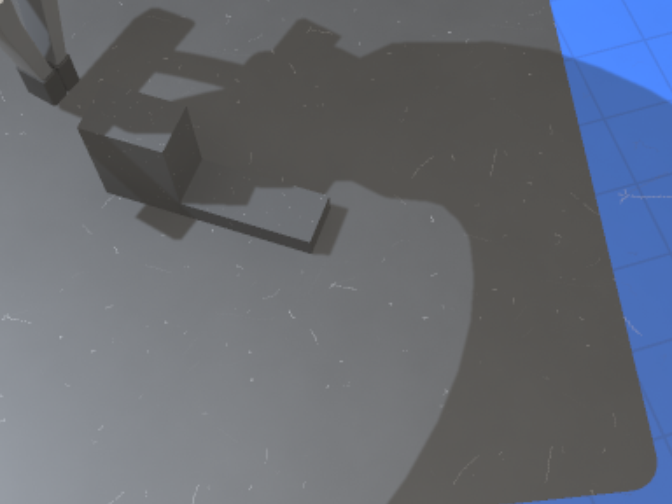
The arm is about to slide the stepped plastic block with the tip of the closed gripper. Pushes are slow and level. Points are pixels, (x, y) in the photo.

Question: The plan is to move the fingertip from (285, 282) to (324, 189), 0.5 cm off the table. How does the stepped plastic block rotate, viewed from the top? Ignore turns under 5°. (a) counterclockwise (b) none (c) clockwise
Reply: a
